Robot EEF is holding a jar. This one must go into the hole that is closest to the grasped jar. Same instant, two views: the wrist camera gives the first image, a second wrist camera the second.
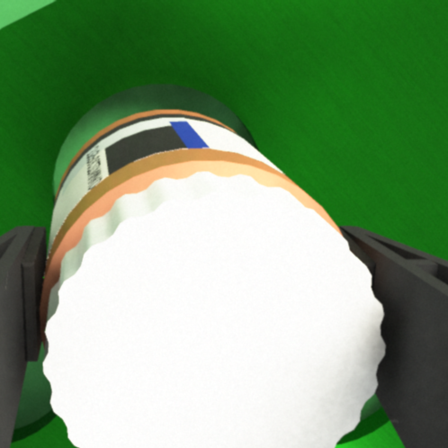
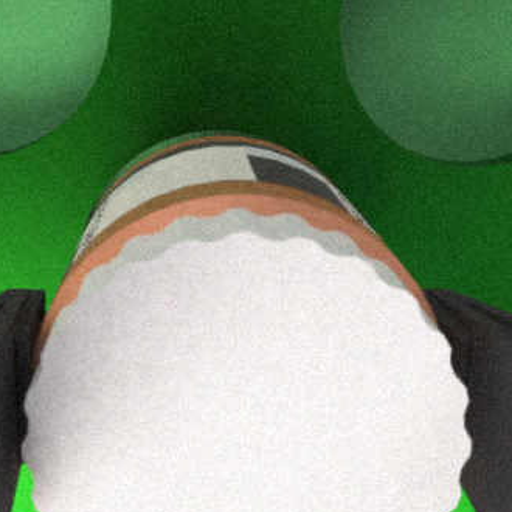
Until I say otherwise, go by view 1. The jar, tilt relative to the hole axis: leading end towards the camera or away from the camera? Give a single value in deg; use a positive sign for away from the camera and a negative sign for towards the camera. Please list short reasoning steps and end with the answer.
Leading end at (163, 218)
50 mm back along its center line: (195, 303)
If it were straight, that would be at (187, 302)
The difference has a component of 3.1 px away from the camera
At about 5.48 px/mm, that's 3.1 / 5.48 = 0.6 mm
Its tail end leans asin(0.6 / 50) = 1° that way, so its leading end points towards the camera
Answer: -1
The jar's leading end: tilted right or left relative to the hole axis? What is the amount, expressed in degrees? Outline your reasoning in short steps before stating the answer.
Leading end at (163, 218)
50 mm back along its center line: (195, 303)
If it were straight, that would be at (187, 302)
The difference has a component of 7.2 px right
At about 5.98 px/mm, that's 7.2 / 5.98 = 1.2 mm
Its tail end leans asin(1.2 / 50) = 1° that way, so its leading end points left
Answer: 1° left
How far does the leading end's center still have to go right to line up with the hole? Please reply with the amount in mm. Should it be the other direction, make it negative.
0.7
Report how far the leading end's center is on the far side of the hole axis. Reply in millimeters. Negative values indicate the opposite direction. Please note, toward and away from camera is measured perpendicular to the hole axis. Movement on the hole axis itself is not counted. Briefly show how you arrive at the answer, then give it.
View 1: leading end at (163, 218), hole at (158, 192)
View 2: leading end at (220, 277), hole at (215, 268)
Let g be the gap along the axis, d the offset away from view 1's camera, and s the offset to the right in view 1
s ≈ -0.7 mm
In view 1 it looks 6.2 mm out along the axis: 0.26 g + 0.97 d + 0.01 s = 6.2
In view 2 it looks 1.9 mm out along the axis: 0.27 g - 0.96 d + 0.06 s = 1.9
Solving: g = 15.3 mm, d = 2.3 mm
Answer: 2.3
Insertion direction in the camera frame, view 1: [-0.02, -0.31, 0.95]
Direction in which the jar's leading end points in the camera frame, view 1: [-0.05, -0.32, 0.95]
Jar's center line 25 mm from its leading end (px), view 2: (226, 321)
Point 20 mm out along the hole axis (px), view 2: (222, 298)
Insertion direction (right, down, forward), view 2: [0.02, -0.31, 0.95]
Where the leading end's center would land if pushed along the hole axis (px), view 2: (215, 256)
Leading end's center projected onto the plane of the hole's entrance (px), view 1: (158, 201)
